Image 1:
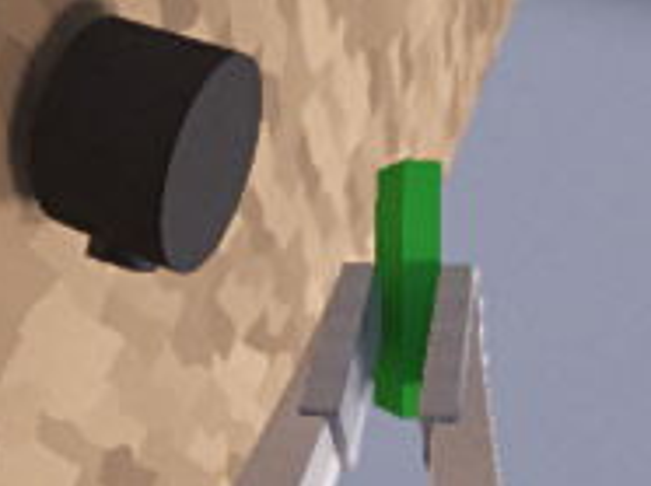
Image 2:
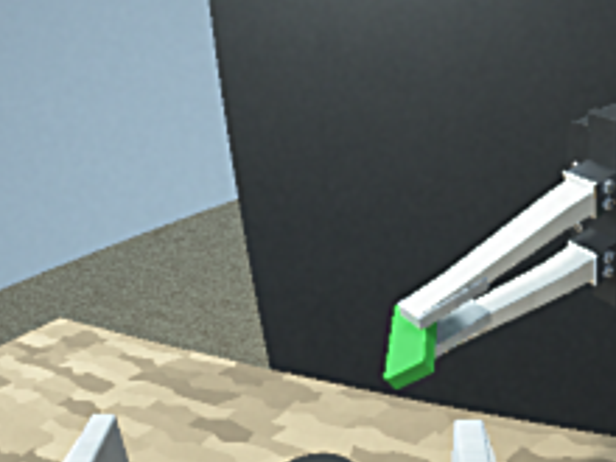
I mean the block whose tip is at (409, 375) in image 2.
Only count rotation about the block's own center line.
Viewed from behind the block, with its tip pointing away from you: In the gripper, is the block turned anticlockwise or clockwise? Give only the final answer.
Clockwise
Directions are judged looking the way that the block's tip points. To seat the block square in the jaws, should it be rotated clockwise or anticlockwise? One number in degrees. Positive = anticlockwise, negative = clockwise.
27
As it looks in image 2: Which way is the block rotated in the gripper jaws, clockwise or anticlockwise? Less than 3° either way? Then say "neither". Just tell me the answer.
Anticlockwise
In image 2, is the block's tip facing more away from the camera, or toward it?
Toward
